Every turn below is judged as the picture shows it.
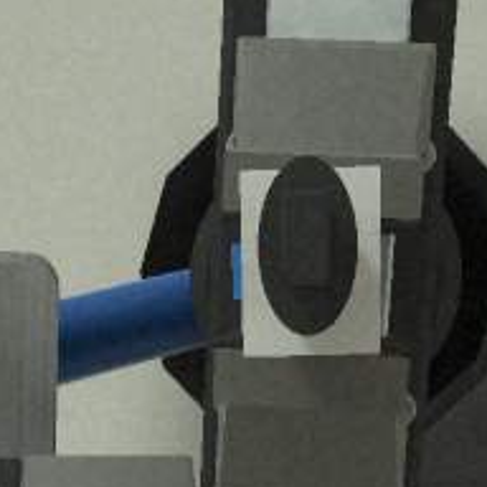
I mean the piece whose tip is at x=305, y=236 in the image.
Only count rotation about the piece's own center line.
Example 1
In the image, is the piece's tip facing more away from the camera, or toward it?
Toward
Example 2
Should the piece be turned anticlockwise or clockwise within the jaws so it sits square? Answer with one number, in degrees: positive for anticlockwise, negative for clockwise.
-4
